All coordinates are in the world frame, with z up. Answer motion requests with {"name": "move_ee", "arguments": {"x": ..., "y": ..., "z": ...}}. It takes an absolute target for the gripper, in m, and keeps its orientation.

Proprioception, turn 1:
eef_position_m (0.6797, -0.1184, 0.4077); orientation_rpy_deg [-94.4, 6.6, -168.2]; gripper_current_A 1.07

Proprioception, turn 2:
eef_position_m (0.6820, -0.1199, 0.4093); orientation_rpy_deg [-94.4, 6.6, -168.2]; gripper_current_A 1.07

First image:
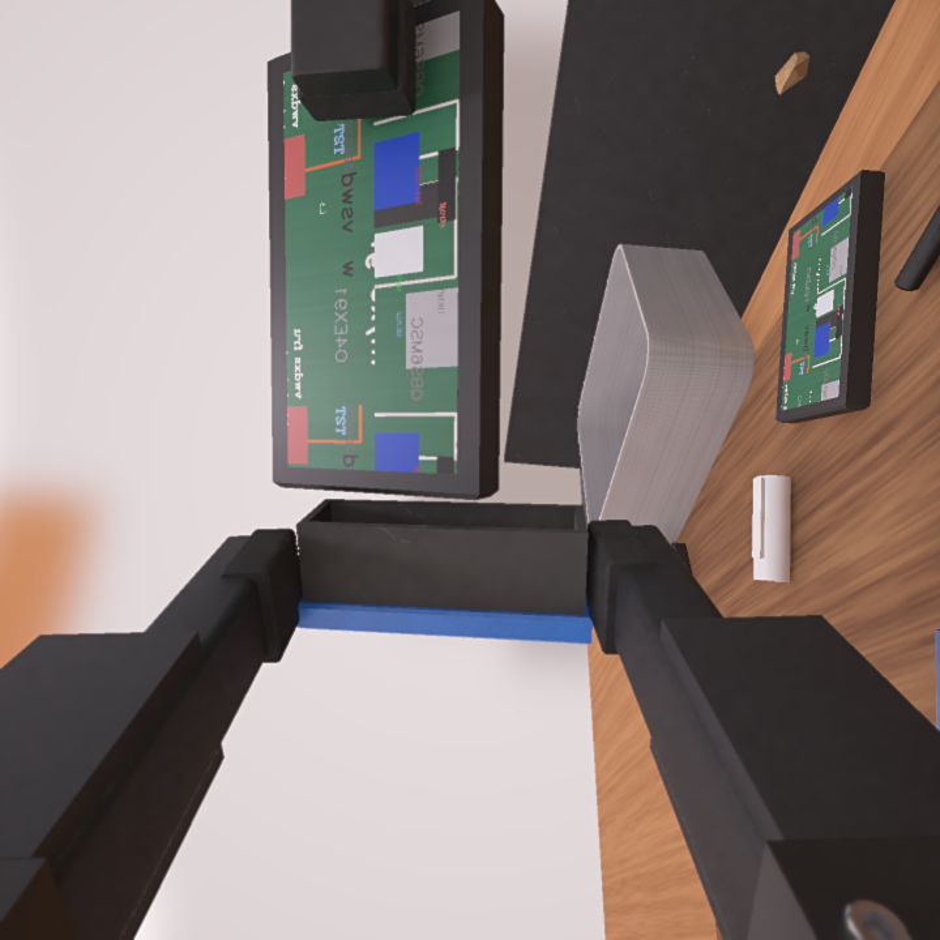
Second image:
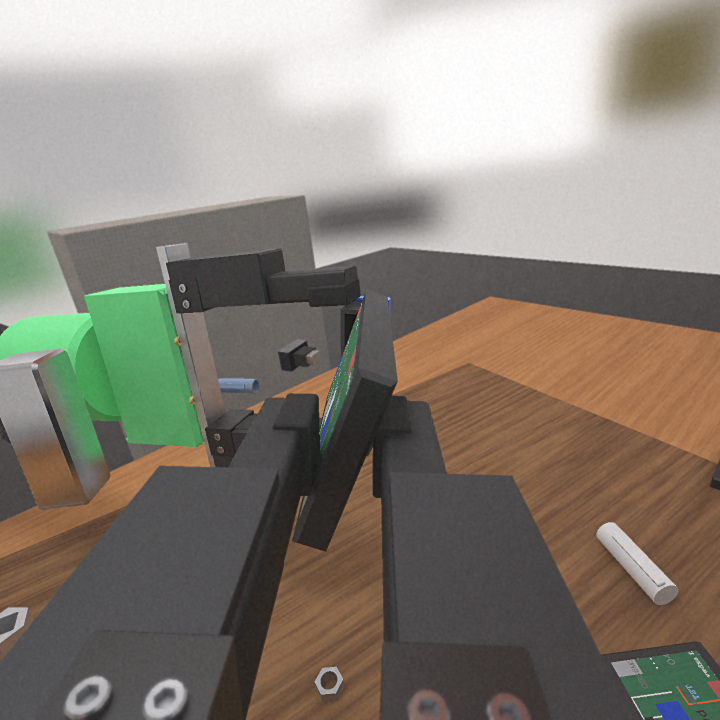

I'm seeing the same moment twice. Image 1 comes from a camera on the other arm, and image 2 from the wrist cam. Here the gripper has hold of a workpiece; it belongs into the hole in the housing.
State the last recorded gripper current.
1.07 A
